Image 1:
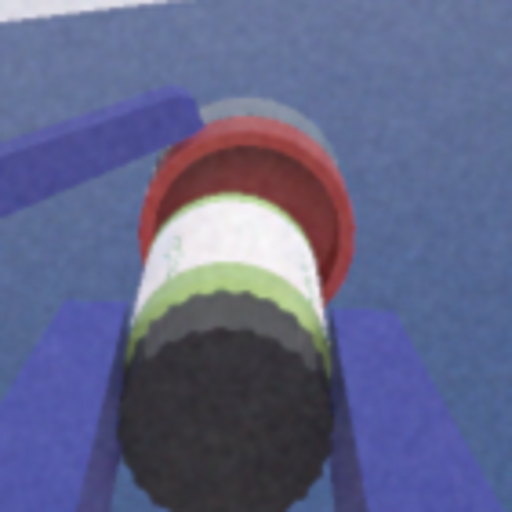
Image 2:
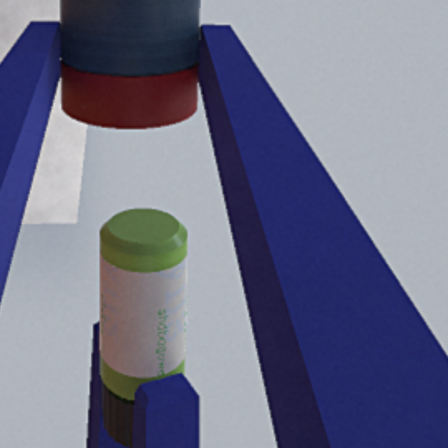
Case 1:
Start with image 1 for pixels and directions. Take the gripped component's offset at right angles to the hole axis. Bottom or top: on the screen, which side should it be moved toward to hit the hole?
bottom

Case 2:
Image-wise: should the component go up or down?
Down

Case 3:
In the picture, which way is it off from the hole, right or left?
left

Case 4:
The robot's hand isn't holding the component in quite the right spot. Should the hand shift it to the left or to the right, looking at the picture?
It should shift it to the right.

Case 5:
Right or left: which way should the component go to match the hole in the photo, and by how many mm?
Right, 2.1 mm
